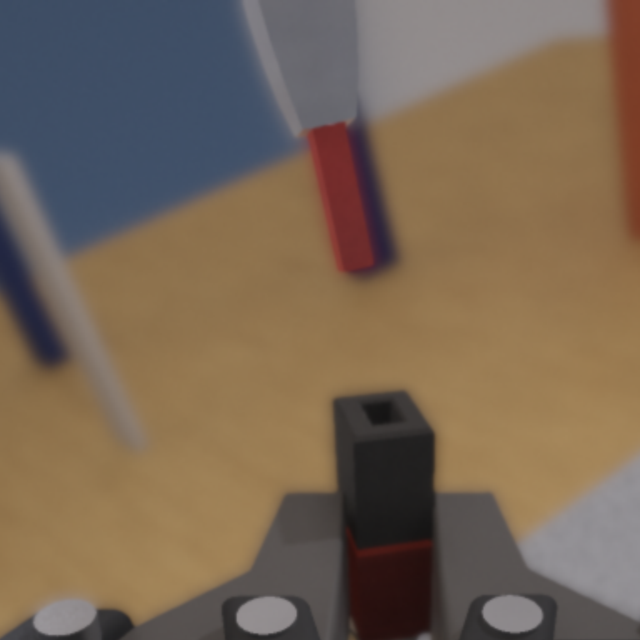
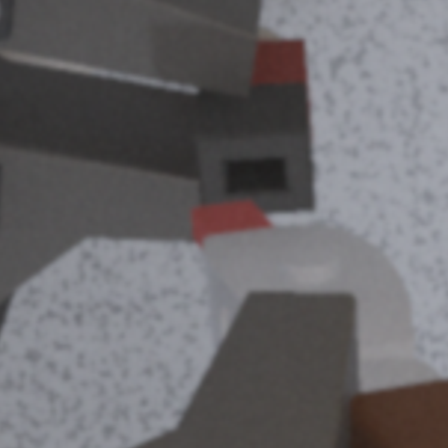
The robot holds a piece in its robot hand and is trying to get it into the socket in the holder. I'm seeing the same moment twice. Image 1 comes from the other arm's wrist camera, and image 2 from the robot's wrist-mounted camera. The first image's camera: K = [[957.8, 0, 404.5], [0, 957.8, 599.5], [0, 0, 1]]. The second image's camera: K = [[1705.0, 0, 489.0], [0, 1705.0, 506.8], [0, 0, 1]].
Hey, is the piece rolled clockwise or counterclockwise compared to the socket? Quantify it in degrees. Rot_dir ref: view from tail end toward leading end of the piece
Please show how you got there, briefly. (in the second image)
Across its leading end, its midline runs from [191, 223] to [251, 215]
Matched to the socket, that would run from [191, 224] to [251, 214]
So it's rolled about 2° clockwise
Answer: 2 degrees clockwise
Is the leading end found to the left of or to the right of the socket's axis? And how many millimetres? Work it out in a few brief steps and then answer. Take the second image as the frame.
Leading end at [221, 219], socket at [255, 176]
Gap along the axis ≈ 13.8 mm
Pushed straight in, it lands at [225, 150]
Its miss has a component of 30.4 px left
Scale that way ≈ 11.74 px/mm
Offset = 30.4 / 11.74 = 2.6 mm
Answer: 2.6 mm left
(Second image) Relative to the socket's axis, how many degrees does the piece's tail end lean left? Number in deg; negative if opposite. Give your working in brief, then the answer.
Leading end at [221, 219]
30 mm back along its center line: [330, 344]
If it were straight, that would be at [208, 418]
The difference has a component of 117.9 px right
At about 15.61 px/mm, that's 117.9 / 15.61 = 7.6 mm
Its tail end leans asin(7.6 / 30) = 15° that way, so its leading end points left
Answer: -15
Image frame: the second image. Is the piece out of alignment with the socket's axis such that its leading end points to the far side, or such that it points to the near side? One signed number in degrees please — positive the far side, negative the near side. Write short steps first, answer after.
Leading end at [221, 219]
30 mm back along its center line: [330, 344]
If it were straight, that would be at [208, 418]
The difference has a component of 69.3 px to the near side
At about 13.39 px/mm, that's 69.3 / 13.39 = 5.2 mm
Its tail end leans asin(5.2 / 30) = 10° that way, so its leading end points to the far side
Answer: 10
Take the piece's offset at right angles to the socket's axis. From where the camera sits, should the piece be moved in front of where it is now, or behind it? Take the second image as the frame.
behind
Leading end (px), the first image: [355, 269]
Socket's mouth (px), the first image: [381, 411]
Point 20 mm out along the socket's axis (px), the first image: [377, 182]
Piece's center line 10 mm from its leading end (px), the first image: [327, 138]
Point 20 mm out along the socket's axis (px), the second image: [252, 281]
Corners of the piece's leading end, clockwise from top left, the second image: [189, 207], [249, 199], [252, 231], [193, 239]
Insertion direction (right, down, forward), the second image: [-0.10, -0.57, 0.82]
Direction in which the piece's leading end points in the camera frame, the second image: [-0.37, -0.41, 0.84]
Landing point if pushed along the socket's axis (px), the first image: [361, 424]
